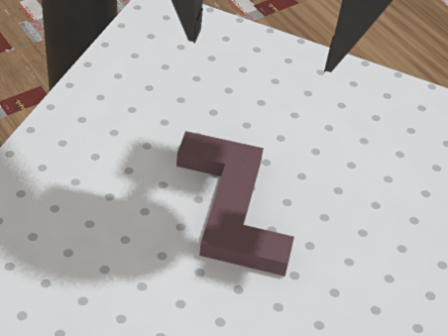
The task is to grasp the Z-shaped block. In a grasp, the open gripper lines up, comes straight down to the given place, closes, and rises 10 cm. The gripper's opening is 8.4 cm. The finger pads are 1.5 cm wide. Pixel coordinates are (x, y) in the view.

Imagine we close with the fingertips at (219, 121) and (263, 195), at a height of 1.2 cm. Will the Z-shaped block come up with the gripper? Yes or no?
No
